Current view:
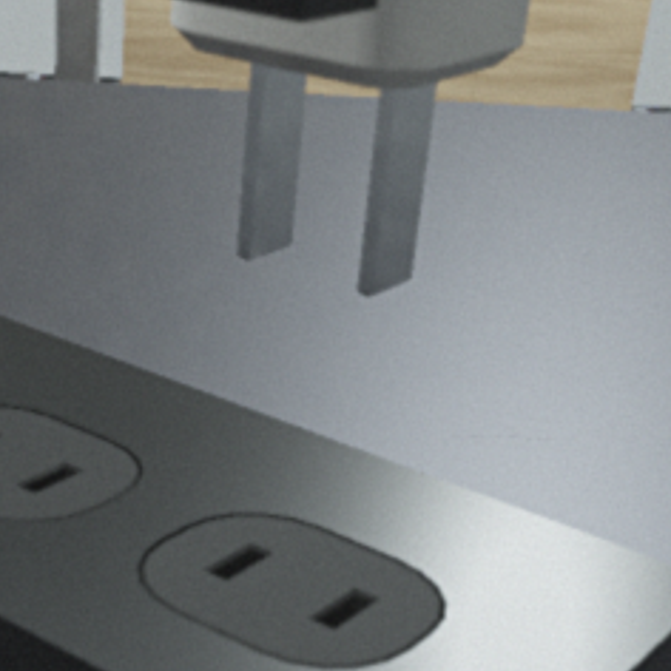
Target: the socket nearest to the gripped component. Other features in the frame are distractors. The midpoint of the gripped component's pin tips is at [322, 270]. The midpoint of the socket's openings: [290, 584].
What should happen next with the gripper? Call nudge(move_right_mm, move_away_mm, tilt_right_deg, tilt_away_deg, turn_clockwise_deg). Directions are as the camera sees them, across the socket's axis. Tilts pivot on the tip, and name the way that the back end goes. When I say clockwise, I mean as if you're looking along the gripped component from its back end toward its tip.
nudge(0.0, 0.0, 0, 0, 0)
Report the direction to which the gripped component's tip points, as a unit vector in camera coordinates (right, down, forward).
[-0.05, 0.88, 0.47]
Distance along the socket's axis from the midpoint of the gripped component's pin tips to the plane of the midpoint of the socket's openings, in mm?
32 mm
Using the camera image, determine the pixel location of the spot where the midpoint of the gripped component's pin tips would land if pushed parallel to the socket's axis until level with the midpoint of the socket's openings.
[290, 584]
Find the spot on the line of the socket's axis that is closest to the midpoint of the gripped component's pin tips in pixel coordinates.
[322, 270]
